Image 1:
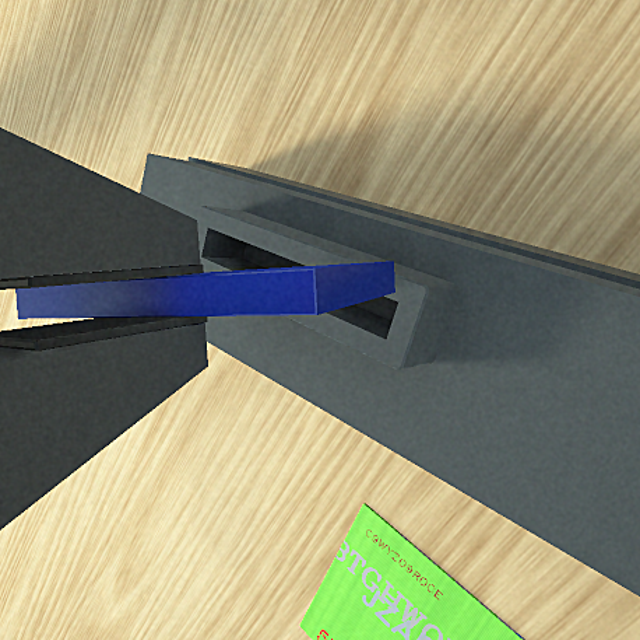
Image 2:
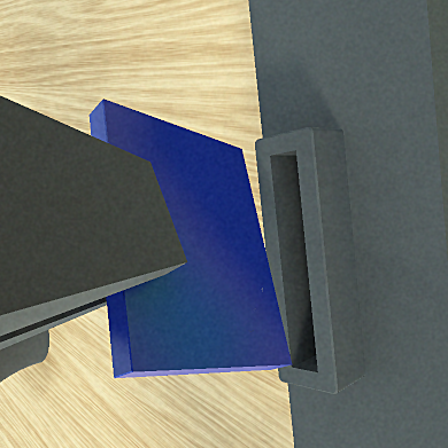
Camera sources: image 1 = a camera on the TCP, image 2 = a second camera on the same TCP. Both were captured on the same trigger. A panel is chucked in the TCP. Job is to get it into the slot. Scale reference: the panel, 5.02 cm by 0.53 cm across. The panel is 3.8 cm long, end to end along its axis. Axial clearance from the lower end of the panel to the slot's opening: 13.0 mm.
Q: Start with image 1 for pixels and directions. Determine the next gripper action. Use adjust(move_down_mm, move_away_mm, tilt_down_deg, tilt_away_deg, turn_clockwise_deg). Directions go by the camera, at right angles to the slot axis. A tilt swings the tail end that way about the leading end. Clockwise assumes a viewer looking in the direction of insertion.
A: adjust(-1.3, 4.4, -3, 15, 21)
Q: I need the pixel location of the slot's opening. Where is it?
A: (285, 276)
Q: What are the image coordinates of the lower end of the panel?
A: (261, 282)
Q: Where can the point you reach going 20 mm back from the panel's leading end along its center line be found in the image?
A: (208, 289)
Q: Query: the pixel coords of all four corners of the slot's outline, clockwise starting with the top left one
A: (207, 227), (398, 302), (386, 339), (201, 257)
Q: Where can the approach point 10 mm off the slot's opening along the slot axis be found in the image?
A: (254, 276)
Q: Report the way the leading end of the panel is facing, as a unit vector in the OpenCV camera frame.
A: [0.52, -0.09, 0.85]
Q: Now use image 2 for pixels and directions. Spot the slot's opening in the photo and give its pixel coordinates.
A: (293, 262)
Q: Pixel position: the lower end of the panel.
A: (256, 251)
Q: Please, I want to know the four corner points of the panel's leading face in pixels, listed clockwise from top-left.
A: (226, 160), (242, 148), (292, 364), (272, 369)
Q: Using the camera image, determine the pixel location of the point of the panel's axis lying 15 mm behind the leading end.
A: (206, 242)
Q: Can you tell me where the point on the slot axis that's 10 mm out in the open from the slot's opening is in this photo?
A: (267, 269)
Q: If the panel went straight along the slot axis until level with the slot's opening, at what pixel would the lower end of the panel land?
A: (291, 243)
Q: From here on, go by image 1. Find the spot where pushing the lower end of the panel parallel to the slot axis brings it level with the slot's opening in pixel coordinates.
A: (302, 282)
